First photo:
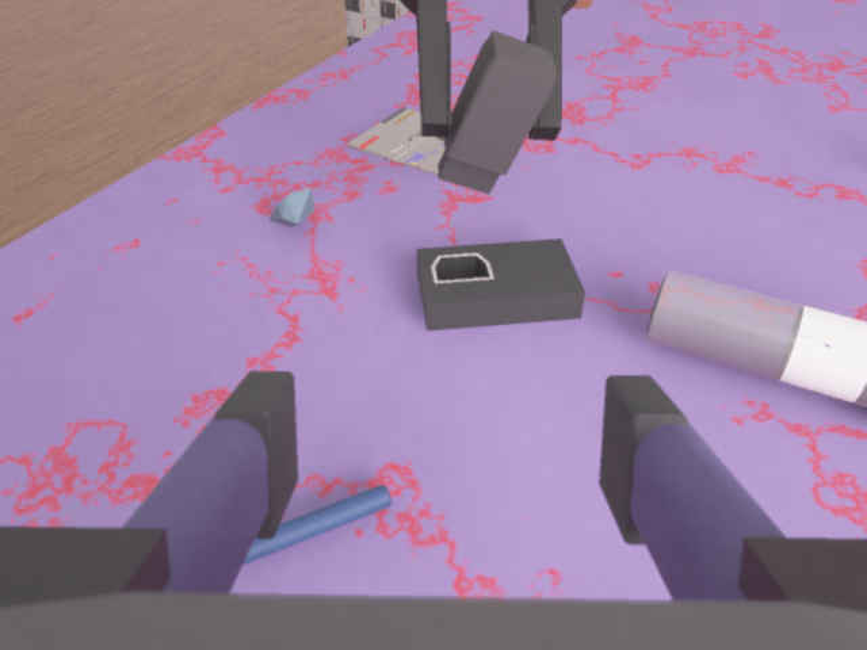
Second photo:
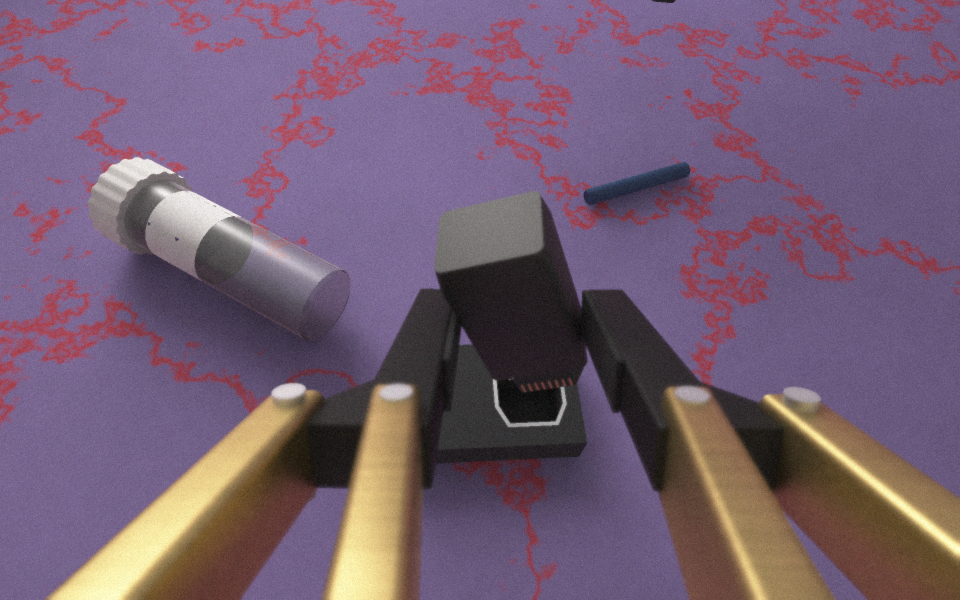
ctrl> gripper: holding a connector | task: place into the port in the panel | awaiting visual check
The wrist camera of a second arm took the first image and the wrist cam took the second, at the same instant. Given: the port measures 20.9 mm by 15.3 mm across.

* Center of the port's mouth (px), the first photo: (461, 267)
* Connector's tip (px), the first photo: (462, 175)
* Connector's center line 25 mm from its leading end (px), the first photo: (490, 119)
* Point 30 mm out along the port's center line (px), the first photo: (463, 202)
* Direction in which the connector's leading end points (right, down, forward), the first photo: [-0.36, 0.65, 0.67]
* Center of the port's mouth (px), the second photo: (530, 400)
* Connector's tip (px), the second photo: (547, 365)
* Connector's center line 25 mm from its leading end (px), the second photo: (522, 308)
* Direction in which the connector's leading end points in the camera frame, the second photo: [0.32, 0.60, 0.73]
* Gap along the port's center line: 37.7 mm
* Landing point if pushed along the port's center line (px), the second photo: (530, 419)
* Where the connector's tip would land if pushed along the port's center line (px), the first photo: (460, 257)
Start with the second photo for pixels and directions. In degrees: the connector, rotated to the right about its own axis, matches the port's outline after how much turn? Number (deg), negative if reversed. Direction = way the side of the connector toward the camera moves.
4
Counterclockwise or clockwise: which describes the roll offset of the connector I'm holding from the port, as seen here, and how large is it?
Clockwise, 4°.
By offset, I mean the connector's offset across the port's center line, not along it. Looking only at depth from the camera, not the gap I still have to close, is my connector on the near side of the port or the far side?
It's on the near side.
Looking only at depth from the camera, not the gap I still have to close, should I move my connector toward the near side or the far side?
Toward the far side.
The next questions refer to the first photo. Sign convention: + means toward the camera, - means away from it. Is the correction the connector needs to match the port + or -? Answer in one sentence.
The correction is +.
